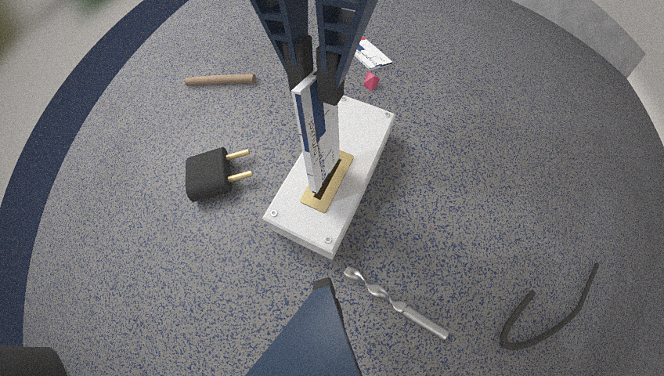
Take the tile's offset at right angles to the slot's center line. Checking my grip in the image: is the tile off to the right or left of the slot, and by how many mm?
Left, 1 mm
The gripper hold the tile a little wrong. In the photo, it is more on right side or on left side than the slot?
Left side
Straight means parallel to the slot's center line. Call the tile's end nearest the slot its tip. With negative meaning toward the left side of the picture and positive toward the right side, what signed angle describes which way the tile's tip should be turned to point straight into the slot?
-3°
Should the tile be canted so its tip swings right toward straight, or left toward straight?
Left
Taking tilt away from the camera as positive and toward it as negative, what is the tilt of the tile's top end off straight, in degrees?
+12°
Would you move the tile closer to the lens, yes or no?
No
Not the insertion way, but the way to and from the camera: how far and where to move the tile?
2 mm farther from the camera
